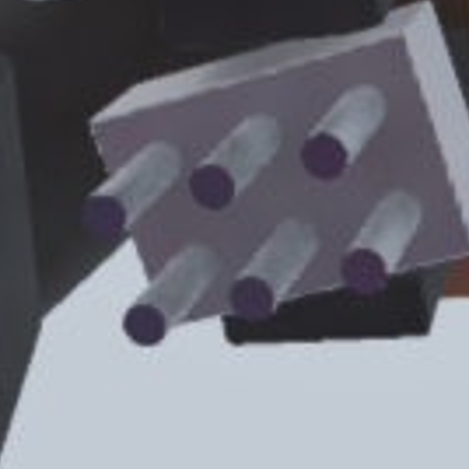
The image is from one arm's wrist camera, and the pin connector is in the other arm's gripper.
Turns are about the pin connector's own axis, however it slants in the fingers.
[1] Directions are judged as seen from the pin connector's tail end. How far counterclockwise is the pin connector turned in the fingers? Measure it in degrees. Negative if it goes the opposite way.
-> -12

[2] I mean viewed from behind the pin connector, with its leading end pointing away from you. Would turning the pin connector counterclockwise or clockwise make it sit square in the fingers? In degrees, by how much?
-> 12° counterclockwise

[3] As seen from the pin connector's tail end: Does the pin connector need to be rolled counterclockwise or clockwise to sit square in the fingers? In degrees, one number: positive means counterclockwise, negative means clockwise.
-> +12

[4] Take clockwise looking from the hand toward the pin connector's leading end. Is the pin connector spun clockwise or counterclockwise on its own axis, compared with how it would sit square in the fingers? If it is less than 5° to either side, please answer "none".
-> clockwise
